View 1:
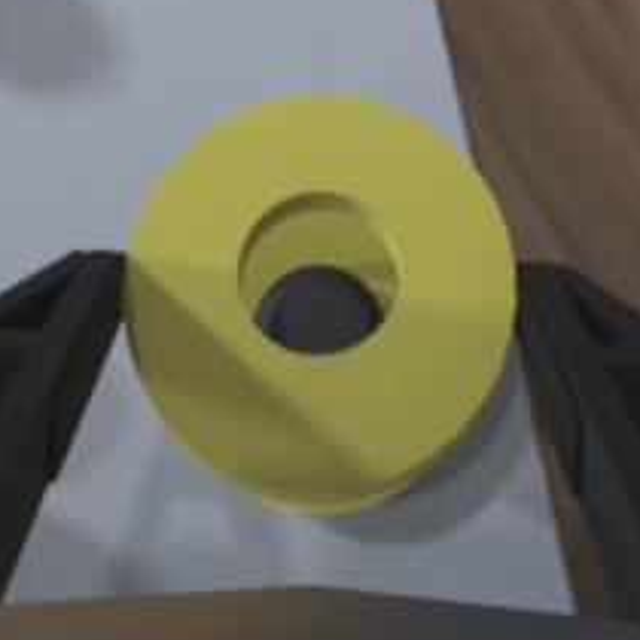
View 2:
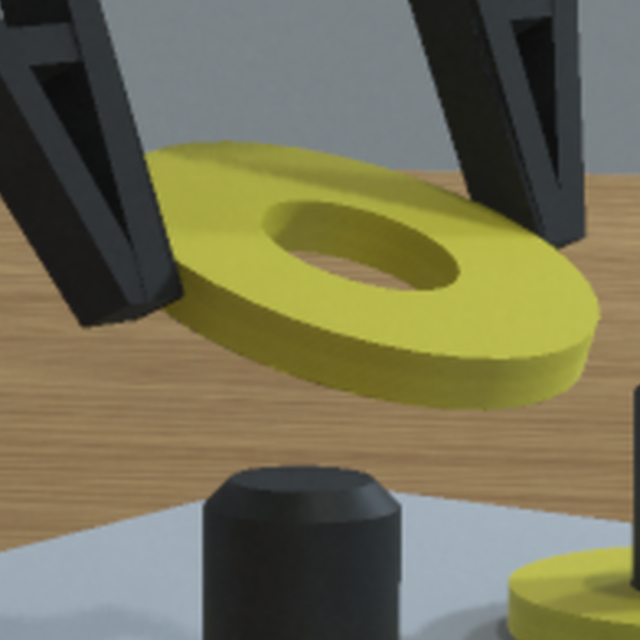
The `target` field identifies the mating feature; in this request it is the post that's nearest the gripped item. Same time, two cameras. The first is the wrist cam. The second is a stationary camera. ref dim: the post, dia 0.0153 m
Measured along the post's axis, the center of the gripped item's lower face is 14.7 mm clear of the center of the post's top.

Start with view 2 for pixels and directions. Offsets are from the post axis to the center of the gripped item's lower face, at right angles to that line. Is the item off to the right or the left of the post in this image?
The right
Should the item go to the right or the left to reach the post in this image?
The left
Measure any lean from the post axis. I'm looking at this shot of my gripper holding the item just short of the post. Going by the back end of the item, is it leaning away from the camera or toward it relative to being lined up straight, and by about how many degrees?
Toward the camera, 14°
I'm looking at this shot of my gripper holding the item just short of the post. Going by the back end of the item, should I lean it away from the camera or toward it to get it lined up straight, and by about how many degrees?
Away from the camera, 14°
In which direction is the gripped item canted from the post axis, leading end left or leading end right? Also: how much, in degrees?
Left, 15°
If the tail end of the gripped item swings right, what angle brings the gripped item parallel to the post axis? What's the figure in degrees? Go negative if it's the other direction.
-15
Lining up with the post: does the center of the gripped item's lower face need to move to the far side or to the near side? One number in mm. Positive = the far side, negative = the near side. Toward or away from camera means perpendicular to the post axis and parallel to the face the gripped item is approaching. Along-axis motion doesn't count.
3.8
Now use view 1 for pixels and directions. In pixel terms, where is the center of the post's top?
[318, 339]
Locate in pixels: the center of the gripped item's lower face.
[320, 287]
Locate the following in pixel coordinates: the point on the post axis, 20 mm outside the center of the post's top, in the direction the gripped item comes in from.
[314, 344]
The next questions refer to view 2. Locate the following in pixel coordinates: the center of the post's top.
[302, 478]
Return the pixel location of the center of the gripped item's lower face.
[344, 296]
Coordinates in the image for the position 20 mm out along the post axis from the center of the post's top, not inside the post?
[303, 220]
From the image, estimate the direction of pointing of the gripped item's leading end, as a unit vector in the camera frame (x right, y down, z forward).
[-0.25, 0.93, 0.25]
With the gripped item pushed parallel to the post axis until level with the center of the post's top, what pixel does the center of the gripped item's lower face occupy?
[344, 488]
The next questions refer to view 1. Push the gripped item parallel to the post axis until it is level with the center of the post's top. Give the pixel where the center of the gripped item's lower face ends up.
[322, 289]
